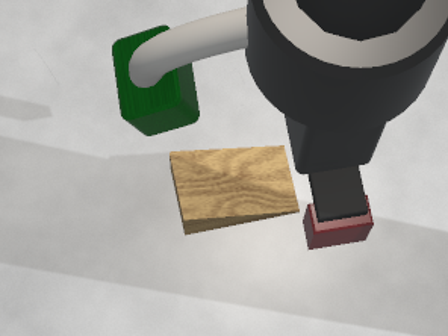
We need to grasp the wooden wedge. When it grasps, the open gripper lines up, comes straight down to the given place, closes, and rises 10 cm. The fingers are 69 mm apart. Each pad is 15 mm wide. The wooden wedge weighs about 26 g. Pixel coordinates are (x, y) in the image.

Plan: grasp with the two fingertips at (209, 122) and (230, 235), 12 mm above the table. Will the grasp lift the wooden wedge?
Yes
